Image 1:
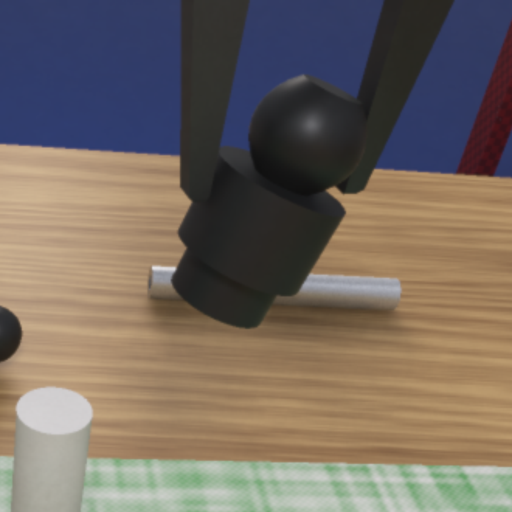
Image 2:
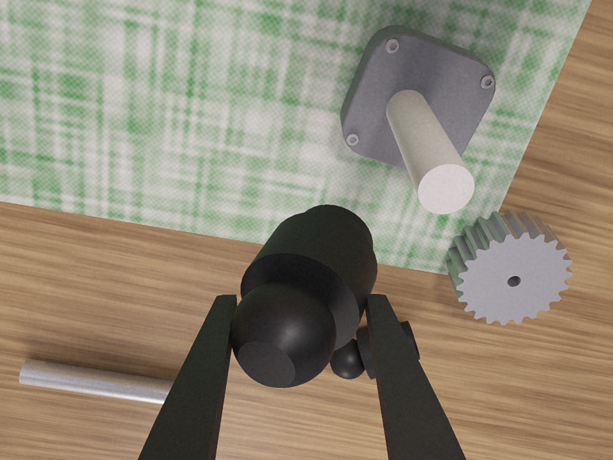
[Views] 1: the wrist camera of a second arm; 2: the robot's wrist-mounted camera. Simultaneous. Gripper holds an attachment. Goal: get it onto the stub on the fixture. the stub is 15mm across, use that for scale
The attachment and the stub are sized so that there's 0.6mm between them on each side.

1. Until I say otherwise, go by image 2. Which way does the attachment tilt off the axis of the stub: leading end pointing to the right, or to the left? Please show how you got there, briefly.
Leading end at [333, 239]
30 mm back along its center line: [289, 321]
If it were straight, that would be at [342, 324]
The difference has a component of 49.7 px to the left
At about 5.16 px/mm, that's 49.7 / 5.16 = 9.6 mm
Its tail end leans asin(9.6 / 30) = 19° that way, so its leading end points to the right
Answer: Right
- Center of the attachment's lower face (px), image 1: [215, 301]
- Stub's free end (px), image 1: [54, 410]
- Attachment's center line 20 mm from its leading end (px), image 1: [268, 206]
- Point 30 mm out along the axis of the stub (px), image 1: [66, 274]
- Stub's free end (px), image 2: [446, 189]
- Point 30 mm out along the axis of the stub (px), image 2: [477, 252]
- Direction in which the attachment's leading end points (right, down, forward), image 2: [0.32, -0.51, 0.80]
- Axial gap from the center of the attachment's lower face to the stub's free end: 20.5 mm
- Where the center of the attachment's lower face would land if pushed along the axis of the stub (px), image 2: [329, 198]
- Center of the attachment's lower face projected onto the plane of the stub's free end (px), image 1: [197, 387]
